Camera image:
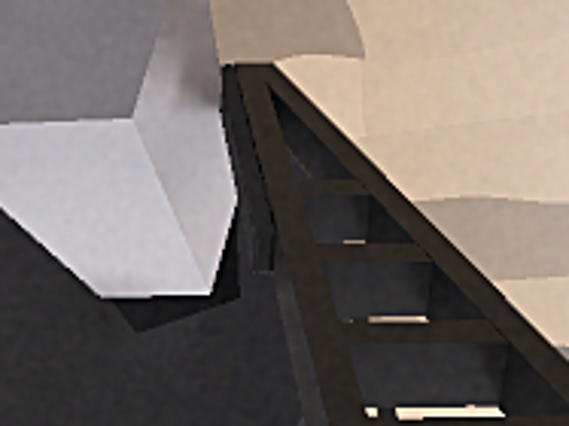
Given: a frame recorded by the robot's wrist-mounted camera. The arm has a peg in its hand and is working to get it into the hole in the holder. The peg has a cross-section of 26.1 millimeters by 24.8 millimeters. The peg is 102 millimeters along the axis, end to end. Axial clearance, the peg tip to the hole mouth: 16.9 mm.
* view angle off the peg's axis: 12°
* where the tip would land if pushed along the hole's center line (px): (150, 239)
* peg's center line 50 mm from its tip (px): (111, 143)
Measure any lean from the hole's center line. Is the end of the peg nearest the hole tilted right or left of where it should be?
right
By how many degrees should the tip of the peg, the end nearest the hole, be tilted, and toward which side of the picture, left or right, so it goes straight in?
7° to the left
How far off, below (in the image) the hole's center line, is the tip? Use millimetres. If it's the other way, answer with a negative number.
-0.9
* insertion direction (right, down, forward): [0.02, 0.27, 0.96]
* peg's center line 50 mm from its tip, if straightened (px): (168, 144)
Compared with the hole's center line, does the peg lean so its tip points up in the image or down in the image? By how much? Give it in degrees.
0°
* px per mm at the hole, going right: 6.1
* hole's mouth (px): (163, 244)
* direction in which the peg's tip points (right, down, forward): [0.15, 0.27, 0.95]
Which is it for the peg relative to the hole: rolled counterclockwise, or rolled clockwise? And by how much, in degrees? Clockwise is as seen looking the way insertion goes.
clockwise, 18°
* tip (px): (153, 221)
